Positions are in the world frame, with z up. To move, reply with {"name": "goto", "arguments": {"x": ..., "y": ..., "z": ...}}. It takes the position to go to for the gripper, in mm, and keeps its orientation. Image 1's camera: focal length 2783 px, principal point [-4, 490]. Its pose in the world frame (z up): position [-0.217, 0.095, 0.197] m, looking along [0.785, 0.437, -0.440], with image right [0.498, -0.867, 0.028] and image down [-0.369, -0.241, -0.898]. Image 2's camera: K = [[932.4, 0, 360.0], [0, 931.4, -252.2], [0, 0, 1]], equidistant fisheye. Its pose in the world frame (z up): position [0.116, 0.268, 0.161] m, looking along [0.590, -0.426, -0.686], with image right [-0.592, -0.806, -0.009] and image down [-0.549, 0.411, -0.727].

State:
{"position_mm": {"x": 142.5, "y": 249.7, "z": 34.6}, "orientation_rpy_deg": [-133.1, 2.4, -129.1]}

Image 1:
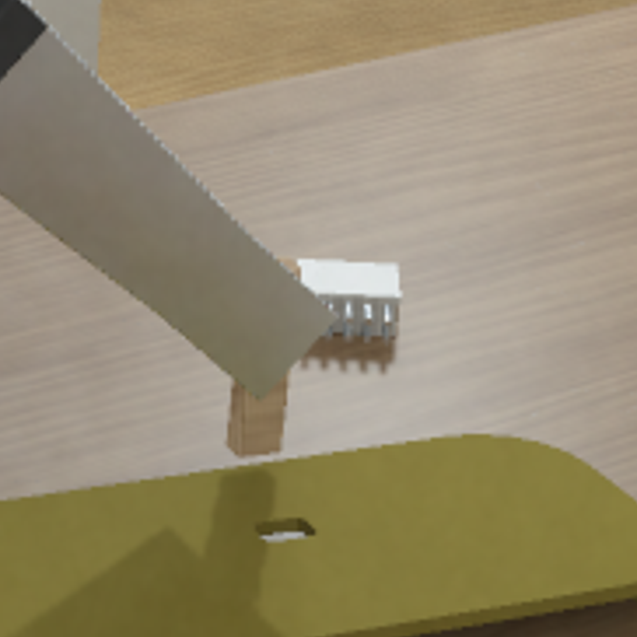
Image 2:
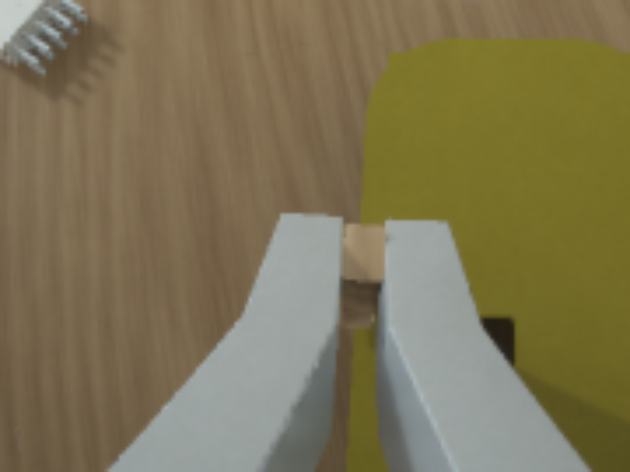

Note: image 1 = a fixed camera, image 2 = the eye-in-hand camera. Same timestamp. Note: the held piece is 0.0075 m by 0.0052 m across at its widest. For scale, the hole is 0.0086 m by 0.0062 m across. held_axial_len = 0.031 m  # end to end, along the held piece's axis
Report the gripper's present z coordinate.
34.6 mm

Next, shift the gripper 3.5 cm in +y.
{"name": "goto", "arguments": {"x": 142.5, "y": 284.7, "z": 34.6}}

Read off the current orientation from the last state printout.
[-133.1, 2.4, -129.1]
